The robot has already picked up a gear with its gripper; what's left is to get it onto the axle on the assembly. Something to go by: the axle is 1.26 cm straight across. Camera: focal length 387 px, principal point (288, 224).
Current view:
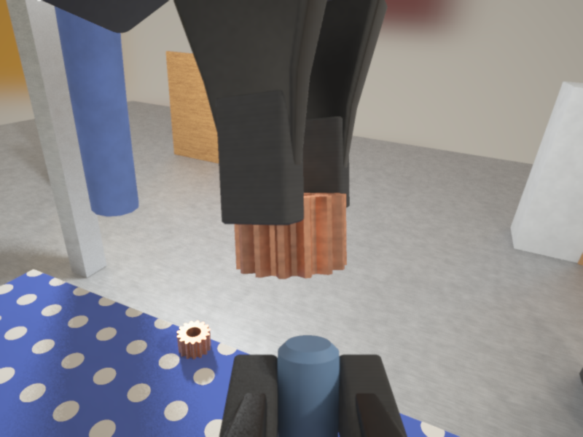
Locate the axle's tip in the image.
(308, 343)
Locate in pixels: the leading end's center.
(291, 265)
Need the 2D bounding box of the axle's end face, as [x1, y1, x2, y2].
[285, 335, 331, 352]
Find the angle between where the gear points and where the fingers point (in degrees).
0.0
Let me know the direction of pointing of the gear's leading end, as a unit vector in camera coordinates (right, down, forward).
[0.03, 0.99, 0.12]
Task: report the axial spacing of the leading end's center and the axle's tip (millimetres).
13
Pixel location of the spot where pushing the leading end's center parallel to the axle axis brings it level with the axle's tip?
(291, 314)
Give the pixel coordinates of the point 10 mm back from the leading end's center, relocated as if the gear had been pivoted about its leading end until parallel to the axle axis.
(291, 225)
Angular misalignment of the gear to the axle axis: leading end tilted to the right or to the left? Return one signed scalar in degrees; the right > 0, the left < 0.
+1.6
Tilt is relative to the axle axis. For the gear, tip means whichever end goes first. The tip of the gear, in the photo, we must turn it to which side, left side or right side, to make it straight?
left
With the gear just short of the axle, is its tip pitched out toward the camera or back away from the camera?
Back away from the camera
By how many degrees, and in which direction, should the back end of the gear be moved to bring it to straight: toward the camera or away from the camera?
2.7°, away from the camera
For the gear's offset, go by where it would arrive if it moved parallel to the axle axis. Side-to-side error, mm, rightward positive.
-4 mm
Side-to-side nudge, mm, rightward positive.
4 mm
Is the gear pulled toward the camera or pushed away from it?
pushed
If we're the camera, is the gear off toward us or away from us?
away from us
